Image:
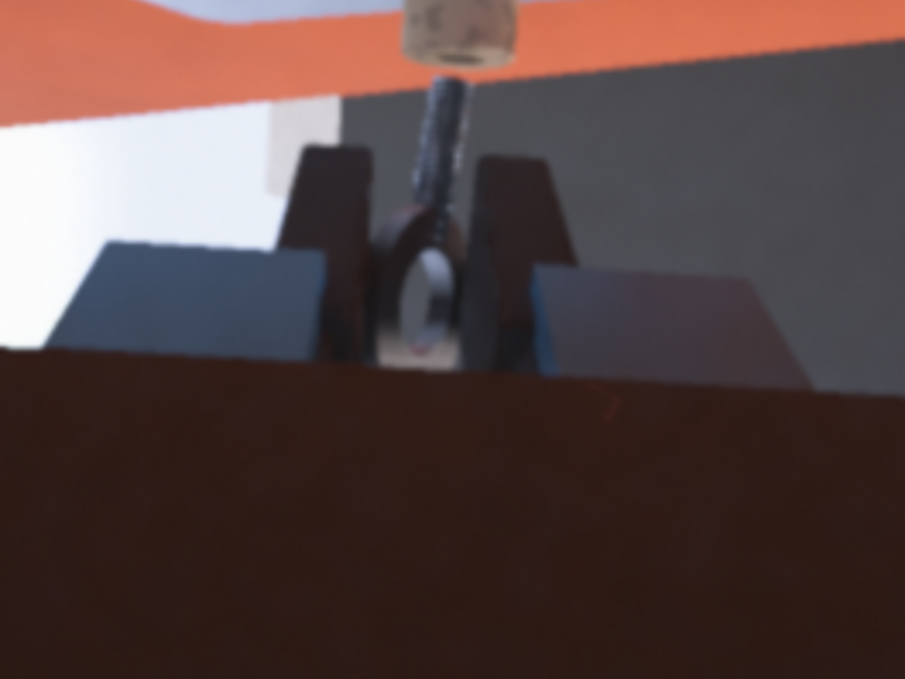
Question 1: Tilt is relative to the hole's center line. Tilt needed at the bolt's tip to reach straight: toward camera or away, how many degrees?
Toward, 7°
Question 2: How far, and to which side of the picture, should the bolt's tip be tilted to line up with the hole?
6° to the left
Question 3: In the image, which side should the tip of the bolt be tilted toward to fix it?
Left
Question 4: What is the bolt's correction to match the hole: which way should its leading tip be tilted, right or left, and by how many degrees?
Left, 6 degrees
